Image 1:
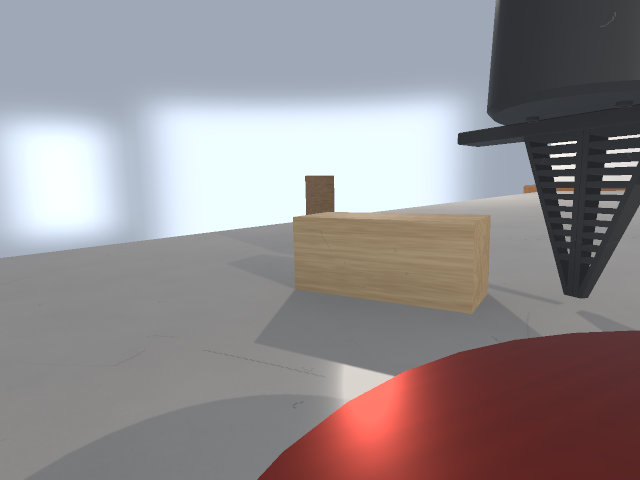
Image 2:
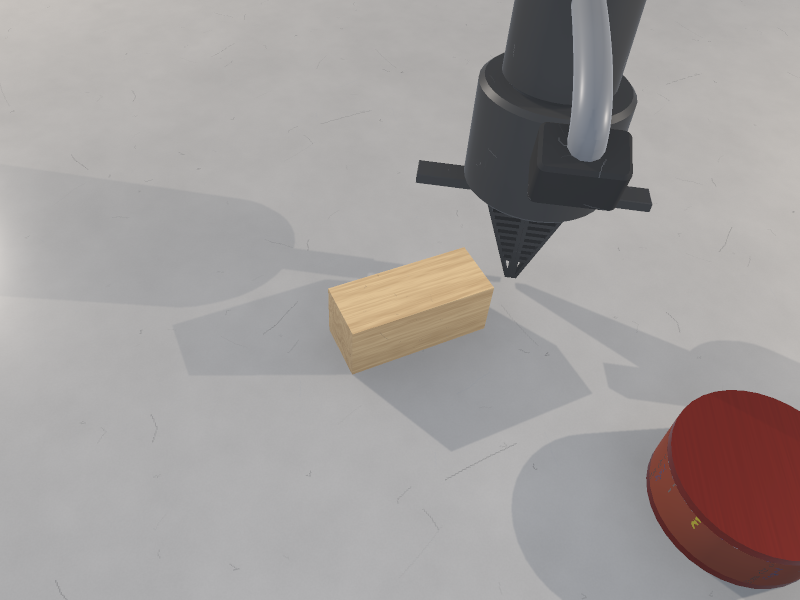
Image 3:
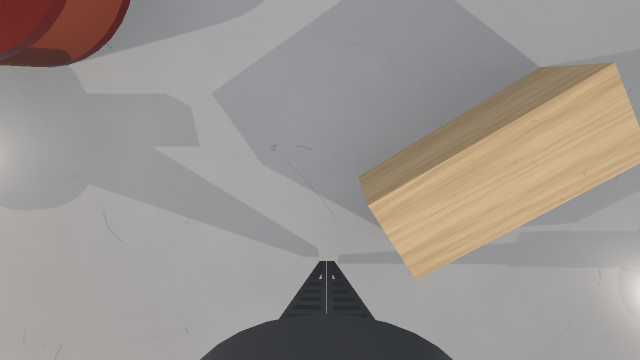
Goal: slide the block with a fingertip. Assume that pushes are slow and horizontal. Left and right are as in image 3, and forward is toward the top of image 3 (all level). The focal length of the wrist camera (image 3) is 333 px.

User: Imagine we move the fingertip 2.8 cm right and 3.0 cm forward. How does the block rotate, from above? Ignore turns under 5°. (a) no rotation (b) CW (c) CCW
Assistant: a

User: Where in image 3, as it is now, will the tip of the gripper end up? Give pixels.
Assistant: (391, 204)
